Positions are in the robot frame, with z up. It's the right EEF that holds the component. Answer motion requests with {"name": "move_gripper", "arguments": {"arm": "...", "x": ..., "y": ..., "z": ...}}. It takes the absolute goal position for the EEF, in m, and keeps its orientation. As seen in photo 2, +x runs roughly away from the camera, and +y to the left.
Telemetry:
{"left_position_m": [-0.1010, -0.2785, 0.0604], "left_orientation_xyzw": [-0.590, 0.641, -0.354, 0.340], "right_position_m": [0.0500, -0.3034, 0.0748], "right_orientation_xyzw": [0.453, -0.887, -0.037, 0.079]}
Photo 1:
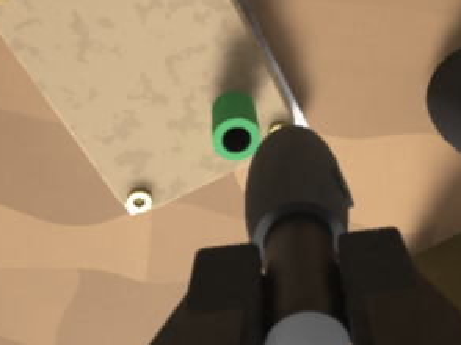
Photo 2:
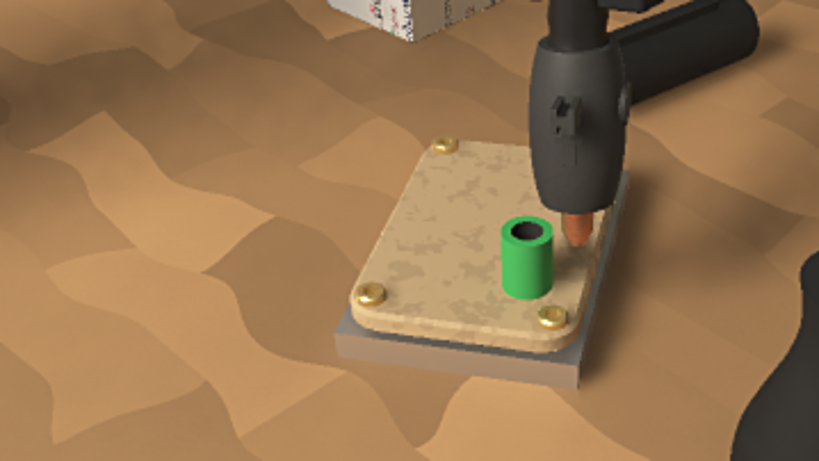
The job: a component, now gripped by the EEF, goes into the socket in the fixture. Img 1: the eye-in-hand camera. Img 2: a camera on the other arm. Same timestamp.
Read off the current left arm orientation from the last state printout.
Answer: [-0.590, 0.641, -0.354, 0.340]
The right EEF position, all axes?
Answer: [0.0500, -0.3034, 0.0748]
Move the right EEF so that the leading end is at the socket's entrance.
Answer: {"name": "move_gripper", "arguments": {"arm": "right", "x": 0.0577, "y": -0.2938, "z": 0.0728}}
